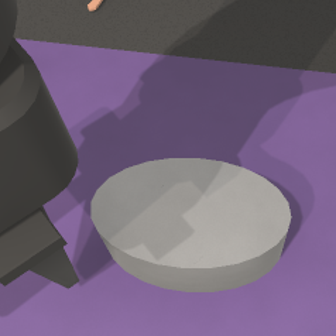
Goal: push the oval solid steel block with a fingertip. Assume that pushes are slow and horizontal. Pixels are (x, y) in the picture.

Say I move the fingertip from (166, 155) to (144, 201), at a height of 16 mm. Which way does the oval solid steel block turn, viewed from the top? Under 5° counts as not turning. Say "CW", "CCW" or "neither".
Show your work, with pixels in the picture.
In the picture, it goes mostly down.
The center of mass is at (192, 225).
The push's line passes left of the center of mass.
Pushing down, left of the center of mass, turns it counterclockwise.
Answer: CCW
